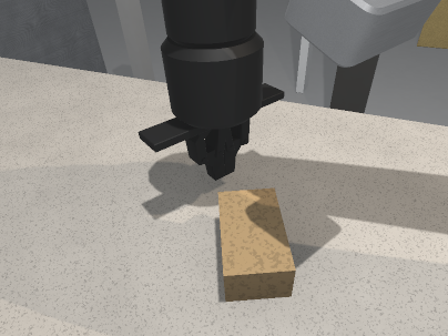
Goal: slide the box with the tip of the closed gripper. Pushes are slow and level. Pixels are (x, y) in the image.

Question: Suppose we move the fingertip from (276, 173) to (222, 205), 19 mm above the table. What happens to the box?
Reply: It slides, and turns counterclockwise by about 25° (seen from above).
